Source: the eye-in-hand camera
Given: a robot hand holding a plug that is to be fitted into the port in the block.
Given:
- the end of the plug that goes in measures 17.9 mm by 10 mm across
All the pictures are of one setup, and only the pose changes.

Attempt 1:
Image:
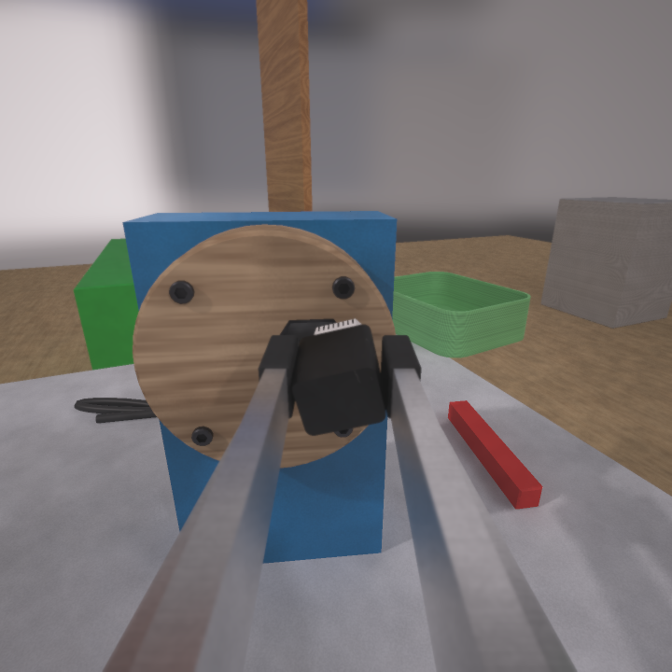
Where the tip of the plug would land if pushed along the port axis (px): (338, 334)
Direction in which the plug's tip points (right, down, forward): [0.00, -0.38, 0.93]
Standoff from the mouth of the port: 2.4 mm

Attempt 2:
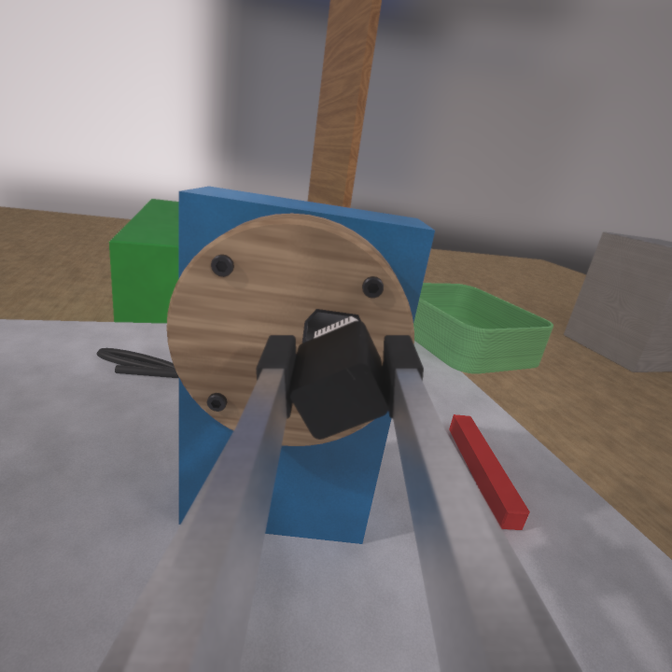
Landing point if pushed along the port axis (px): (339, 327)
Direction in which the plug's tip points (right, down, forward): [0.00, -0.38, 0.93]
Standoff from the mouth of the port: 8.8 mm

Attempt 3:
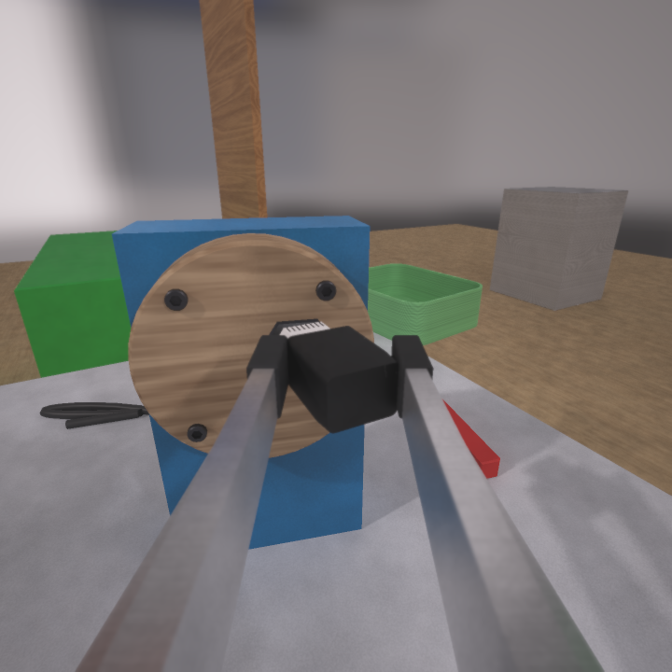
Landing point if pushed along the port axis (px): (297, 322)
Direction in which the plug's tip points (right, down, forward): [-0.45, -0.34, 0.83]
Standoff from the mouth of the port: 15.3 mm

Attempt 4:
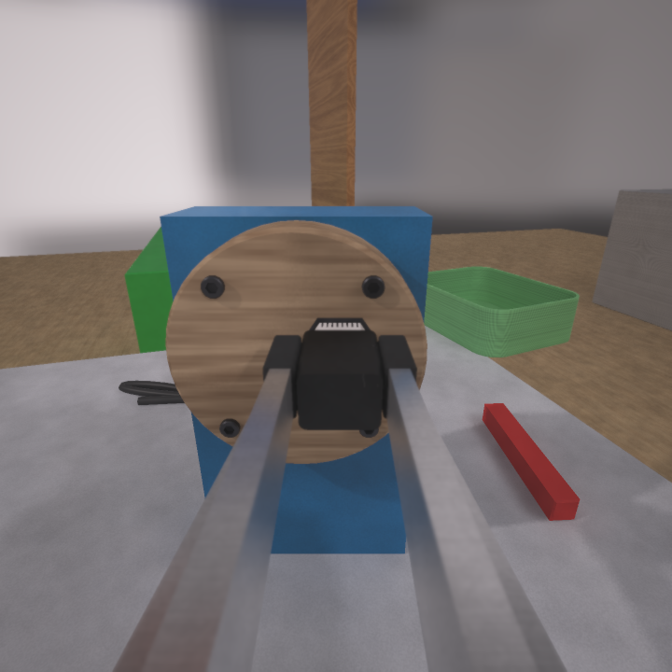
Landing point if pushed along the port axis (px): (339, 336)
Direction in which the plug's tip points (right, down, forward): [0.00, -0.38, 0.93]
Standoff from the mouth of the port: 0.1 mm

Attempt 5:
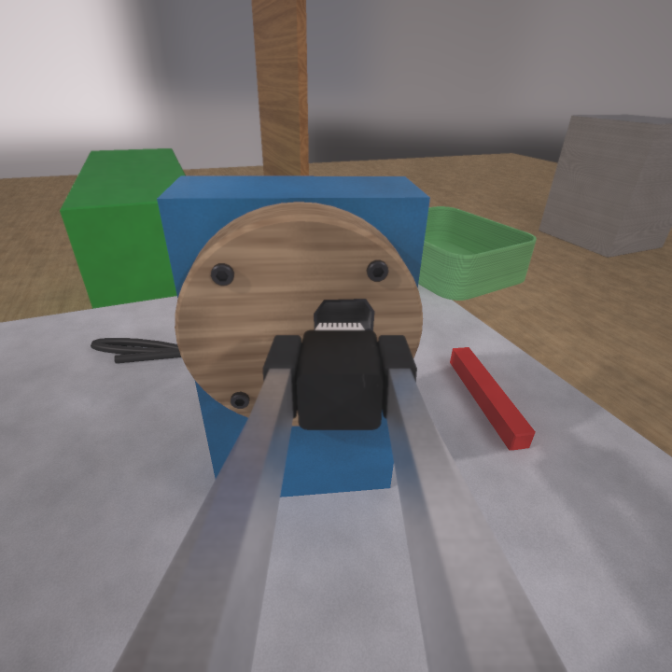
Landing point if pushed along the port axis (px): (336, 319)
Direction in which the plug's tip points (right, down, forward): [0.00, -0.38, 0.93]
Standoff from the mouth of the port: 11.1 mm

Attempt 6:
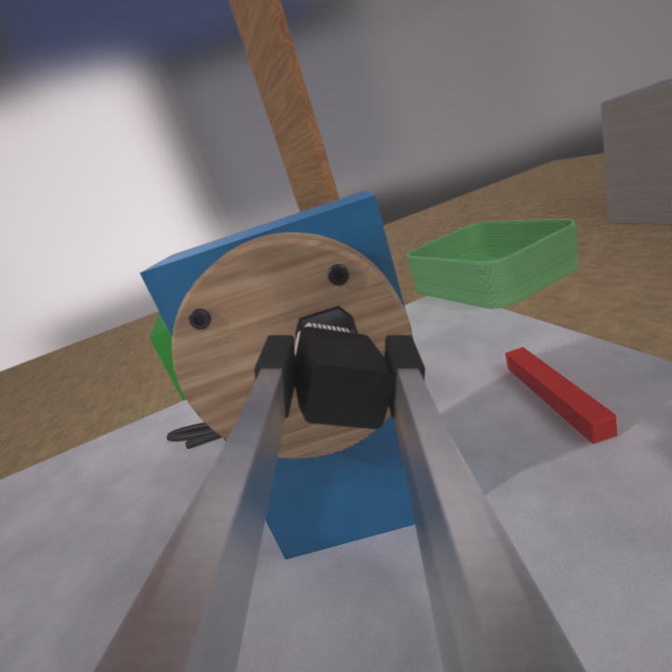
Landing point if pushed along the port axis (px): (324, 327)
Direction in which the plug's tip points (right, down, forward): [-0.18, -0.32, 0.93]
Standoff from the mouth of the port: 11.0 mm
